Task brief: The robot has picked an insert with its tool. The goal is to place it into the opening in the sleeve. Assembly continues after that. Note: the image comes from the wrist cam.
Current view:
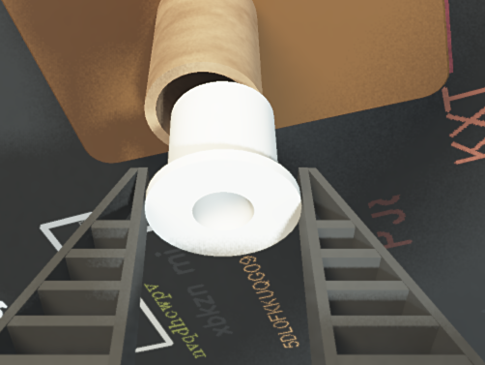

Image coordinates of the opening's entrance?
(203,111)
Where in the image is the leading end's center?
(222,120)
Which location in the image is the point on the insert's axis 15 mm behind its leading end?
(223,183)
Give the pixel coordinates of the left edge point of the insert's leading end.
(171,120)
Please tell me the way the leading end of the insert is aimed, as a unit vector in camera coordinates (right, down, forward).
[-0.01, -0.74, 0.67]
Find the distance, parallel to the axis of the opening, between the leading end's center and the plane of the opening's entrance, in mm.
9.1 mm
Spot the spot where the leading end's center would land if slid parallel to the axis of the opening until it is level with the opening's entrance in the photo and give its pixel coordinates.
(222,90)
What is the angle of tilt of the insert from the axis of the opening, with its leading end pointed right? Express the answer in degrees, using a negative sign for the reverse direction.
-1
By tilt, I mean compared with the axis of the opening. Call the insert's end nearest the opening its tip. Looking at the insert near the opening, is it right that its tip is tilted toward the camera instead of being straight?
Yes
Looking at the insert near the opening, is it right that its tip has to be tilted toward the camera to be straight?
No
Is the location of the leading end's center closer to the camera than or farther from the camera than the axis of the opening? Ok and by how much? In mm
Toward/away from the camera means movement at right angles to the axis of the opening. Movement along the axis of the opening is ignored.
5.2 mm closer
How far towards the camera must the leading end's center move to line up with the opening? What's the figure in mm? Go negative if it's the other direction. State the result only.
-5.2
